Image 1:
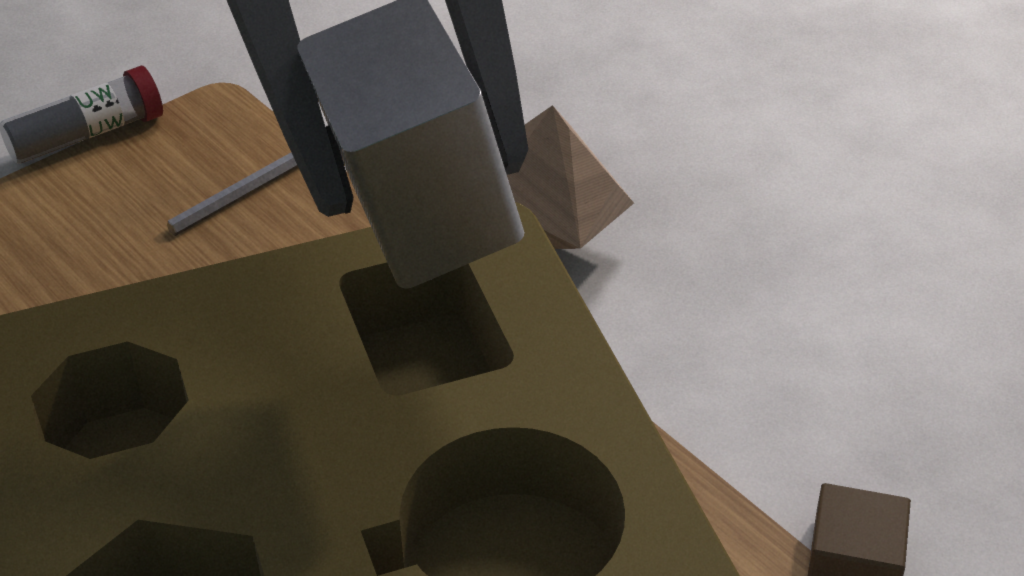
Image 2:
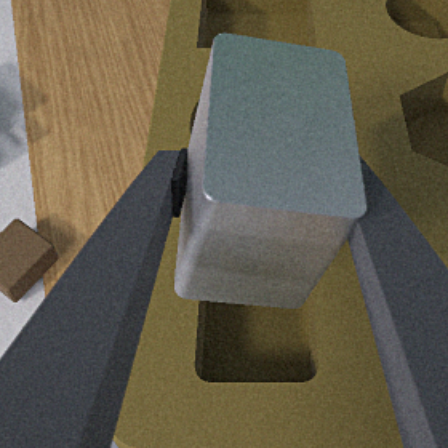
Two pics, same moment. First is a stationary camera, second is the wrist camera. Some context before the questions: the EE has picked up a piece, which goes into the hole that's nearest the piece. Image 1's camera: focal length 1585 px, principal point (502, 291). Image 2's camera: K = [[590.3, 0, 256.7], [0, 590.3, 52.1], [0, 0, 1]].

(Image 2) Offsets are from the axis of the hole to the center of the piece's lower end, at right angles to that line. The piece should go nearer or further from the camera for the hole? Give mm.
Nearer, 3 mm.

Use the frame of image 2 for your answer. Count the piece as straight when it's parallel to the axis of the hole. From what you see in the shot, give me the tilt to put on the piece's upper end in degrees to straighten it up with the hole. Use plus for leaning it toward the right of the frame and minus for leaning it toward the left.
-13°

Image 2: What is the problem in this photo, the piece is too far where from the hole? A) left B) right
A
